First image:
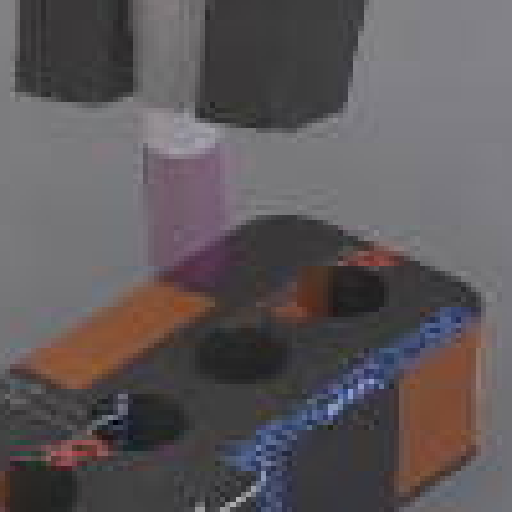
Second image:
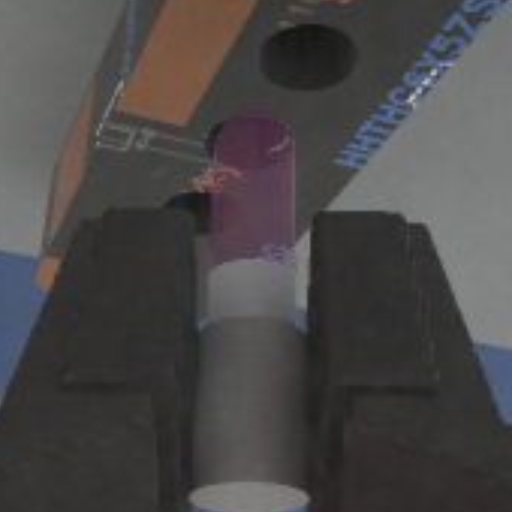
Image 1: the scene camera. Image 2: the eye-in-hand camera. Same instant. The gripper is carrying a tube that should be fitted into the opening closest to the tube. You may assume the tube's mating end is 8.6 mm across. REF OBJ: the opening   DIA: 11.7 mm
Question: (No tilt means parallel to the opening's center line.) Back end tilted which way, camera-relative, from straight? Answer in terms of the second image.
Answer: Away from the camera.

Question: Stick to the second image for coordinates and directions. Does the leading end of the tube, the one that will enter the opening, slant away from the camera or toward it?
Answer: toward

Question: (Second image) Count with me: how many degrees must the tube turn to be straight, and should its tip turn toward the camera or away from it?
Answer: 2 degrees, away from the camera.

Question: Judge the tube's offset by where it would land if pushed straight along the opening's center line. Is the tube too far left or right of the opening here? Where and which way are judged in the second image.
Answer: left
